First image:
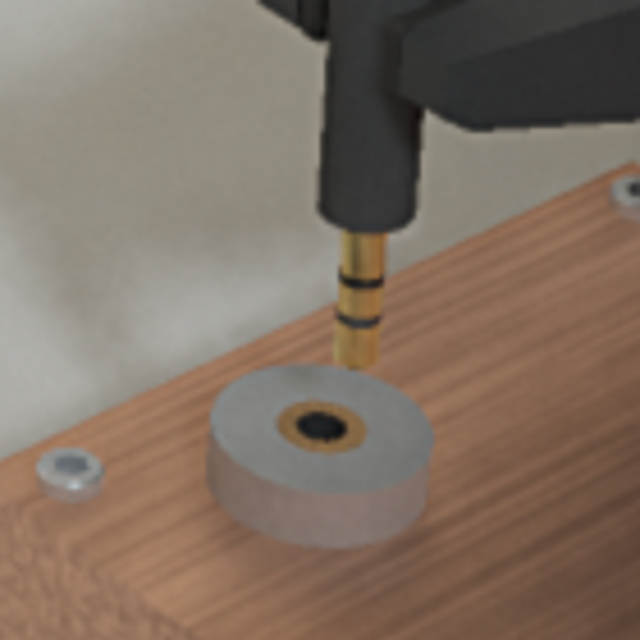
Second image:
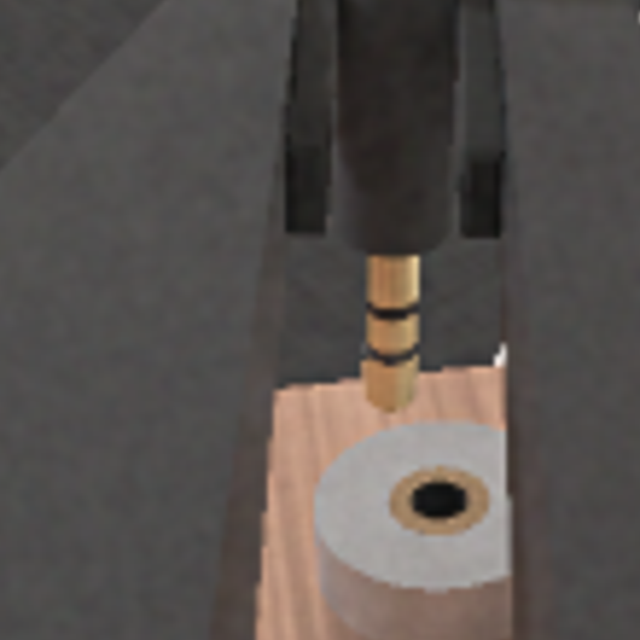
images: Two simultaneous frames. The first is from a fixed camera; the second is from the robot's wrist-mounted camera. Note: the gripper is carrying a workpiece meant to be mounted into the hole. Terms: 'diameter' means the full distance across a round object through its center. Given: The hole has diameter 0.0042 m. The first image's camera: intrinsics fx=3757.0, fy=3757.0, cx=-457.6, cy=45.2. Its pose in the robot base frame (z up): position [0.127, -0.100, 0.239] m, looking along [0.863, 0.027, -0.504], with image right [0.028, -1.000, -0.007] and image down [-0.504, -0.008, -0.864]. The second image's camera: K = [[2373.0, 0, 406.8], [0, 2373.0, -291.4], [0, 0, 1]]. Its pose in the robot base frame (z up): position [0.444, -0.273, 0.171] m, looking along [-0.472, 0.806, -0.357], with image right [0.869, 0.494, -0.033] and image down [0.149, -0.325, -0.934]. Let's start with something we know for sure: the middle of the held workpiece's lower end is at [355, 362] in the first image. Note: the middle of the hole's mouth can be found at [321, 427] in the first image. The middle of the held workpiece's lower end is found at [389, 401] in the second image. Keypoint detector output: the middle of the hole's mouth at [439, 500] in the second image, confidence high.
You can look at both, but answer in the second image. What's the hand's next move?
Swing the workpiece's top 3.1° left, pivoting on its tip. Shift the workpiece 3 mm right. Then push it straight in.
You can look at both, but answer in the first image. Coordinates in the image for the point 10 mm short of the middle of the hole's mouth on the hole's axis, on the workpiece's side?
[334, 325]
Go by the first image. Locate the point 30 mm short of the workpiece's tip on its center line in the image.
[379, 26]
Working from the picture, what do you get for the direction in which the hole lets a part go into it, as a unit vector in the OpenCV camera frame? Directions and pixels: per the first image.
[0.01, 0.86, 0.50]
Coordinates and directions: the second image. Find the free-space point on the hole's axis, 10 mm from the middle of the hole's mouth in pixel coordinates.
[435, 382]
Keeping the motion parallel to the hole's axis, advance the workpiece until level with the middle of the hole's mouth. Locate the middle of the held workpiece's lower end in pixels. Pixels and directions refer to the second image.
[393, 500]
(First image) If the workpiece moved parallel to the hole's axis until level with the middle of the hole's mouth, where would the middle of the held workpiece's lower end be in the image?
[345, 448]
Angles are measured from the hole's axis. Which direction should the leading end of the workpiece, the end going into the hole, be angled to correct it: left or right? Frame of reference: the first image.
left
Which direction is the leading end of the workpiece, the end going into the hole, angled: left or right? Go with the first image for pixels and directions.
right
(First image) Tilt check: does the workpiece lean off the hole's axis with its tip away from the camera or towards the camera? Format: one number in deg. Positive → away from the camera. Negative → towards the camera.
-1.8
